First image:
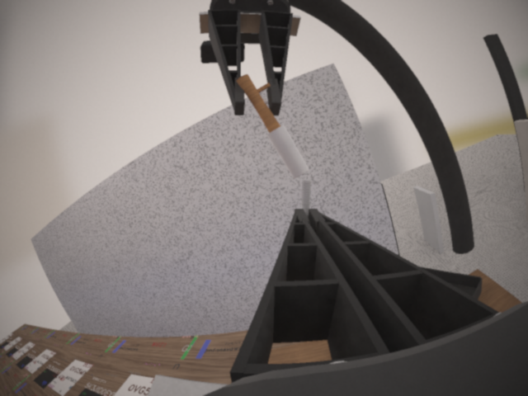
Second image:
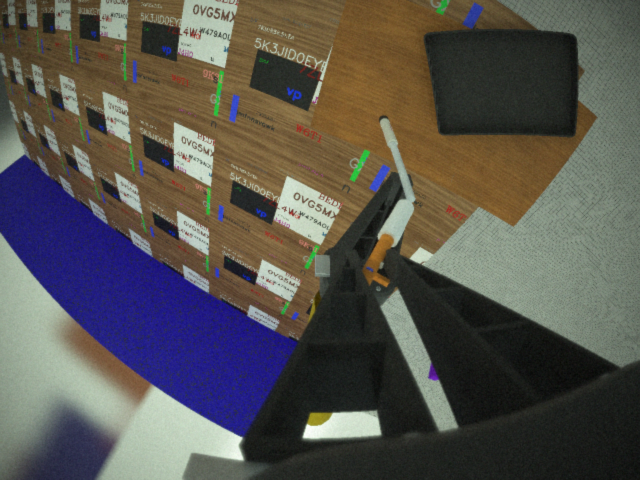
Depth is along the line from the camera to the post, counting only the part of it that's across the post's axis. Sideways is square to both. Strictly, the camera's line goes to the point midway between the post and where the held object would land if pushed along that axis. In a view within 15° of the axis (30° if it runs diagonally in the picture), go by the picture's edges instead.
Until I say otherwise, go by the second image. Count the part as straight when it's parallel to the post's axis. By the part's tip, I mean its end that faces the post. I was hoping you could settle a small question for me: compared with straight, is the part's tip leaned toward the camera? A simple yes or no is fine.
No
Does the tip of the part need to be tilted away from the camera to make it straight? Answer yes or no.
no
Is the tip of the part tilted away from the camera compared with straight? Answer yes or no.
yes
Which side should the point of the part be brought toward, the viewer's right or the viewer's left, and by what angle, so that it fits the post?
The viewer's left, 28°
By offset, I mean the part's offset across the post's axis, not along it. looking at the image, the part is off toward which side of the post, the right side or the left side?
the left side
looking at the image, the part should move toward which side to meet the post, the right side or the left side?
the right side
